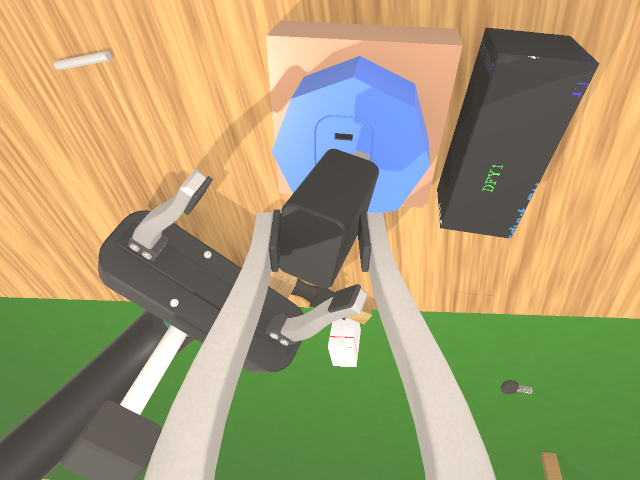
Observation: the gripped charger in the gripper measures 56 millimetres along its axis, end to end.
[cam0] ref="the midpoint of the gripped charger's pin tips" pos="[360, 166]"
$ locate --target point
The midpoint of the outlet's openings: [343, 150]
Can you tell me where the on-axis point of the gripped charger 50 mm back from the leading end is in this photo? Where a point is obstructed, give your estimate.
[314, 239]
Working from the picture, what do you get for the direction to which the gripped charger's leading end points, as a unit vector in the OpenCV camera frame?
[0.38, -0.61, 0.69]
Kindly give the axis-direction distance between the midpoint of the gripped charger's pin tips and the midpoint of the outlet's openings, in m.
0.0080 m
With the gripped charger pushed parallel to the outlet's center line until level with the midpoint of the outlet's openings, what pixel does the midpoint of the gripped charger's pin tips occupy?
[361, 157]
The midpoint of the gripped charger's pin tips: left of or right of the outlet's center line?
Right
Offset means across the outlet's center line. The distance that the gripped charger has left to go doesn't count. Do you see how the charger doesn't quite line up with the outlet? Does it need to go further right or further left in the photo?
It needs to go further left.
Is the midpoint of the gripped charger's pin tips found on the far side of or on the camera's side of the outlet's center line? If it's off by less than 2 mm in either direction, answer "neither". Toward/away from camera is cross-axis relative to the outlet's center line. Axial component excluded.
neither
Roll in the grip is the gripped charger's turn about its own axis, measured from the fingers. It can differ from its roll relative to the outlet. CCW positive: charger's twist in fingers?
-9°
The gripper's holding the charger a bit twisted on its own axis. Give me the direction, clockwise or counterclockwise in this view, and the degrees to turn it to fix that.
Counterclockwise, 9°
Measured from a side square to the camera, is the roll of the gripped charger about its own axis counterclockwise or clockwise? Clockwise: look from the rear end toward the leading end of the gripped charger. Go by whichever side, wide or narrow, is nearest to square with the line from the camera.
Counterclockwise
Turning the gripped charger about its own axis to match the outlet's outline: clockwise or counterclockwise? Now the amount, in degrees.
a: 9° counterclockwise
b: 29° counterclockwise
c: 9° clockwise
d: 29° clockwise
a
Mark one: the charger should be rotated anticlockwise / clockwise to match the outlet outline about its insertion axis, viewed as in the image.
anticlockwise
